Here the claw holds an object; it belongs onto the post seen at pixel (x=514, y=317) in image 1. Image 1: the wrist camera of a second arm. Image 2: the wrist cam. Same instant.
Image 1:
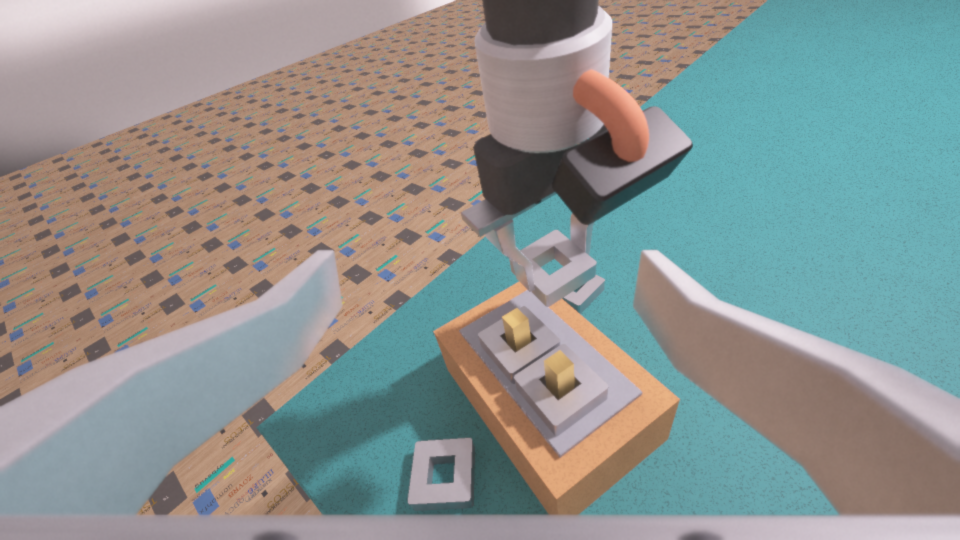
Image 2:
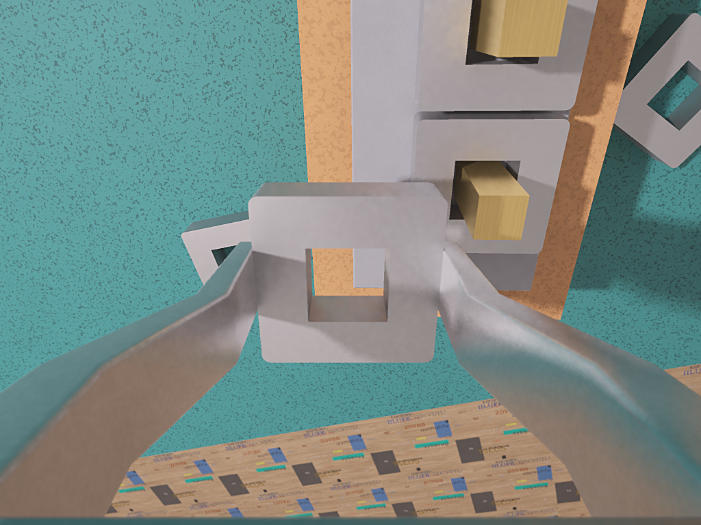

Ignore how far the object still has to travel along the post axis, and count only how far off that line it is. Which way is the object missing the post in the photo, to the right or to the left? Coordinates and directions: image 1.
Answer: It's missing it to the right.
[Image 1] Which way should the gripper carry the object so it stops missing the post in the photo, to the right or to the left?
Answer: It should carry it to the left.
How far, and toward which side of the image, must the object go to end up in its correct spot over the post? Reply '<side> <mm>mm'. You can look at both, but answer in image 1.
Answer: left 29.9mm
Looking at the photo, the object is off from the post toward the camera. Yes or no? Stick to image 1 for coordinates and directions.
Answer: No
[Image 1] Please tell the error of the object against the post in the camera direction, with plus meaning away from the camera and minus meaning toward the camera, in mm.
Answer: +30.4 mm
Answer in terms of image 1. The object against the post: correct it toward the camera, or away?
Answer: toward the camera
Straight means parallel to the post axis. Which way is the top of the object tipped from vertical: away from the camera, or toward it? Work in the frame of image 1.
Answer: toward
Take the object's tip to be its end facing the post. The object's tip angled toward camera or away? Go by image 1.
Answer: away
